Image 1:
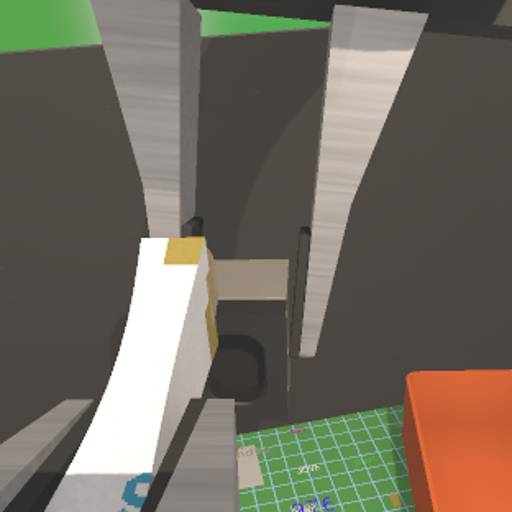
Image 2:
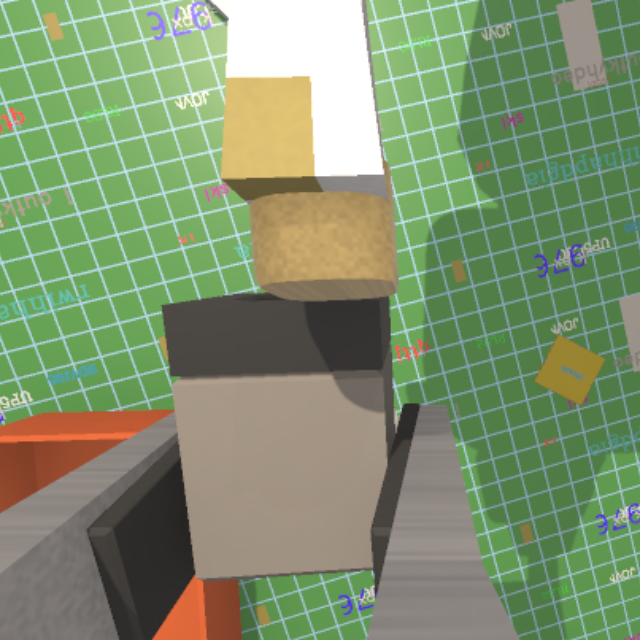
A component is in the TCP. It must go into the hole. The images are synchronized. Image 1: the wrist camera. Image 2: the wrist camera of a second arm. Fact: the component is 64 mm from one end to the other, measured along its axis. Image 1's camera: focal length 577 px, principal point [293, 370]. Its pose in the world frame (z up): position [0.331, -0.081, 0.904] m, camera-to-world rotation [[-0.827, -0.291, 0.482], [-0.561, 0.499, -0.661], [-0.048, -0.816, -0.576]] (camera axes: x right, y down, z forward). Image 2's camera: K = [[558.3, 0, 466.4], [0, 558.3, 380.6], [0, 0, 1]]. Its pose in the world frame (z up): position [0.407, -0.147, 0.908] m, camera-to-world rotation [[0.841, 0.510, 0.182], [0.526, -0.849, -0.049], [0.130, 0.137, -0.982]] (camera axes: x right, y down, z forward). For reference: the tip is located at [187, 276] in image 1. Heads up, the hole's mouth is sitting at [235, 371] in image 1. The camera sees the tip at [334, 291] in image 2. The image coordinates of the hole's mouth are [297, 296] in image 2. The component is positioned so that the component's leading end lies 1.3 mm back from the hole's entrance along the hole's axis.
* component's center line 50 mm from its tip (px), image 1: [132, 501]
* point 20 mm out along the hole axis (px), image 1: [223, 431]
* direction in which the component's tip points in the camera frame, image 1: [-0.01, -0.65, 0.76]
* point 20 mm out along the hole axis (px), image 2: [283, 118]
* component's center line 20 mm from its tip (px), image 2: [317, 49]
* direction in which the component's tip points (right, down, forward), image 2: [0.06, 1.00, 0.05]
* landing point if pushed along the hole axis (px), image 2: [335, 306]
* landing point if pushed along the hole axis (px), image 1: [188, 273]
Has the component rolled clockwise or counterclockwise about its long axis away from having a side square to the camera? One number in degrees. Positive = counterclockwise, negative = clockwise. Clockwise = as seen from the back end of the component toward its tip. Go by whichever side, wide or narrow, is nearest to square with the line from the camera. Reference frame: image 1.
19
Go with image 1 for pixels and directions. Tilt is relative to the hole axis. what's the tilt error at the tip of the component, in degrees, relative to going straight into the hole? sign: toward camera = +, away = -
+8°
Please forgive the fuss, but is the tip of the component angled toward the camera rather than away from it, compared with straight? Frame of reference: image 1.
Yes
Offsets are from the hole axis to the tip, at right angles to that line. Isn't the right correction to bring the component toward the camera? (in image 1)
No
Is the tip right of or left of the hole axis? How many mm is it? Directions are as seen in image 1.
left, 13.8 mm
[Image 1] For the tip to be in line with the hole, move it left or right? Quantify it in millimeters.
right, 13.8 mm
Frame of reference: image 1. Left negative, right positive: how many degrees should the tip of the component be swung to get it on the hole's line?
4°
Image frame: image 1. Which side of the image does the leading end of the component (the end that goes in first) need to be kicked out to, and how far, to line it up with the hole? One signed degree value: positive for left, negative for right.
-4°
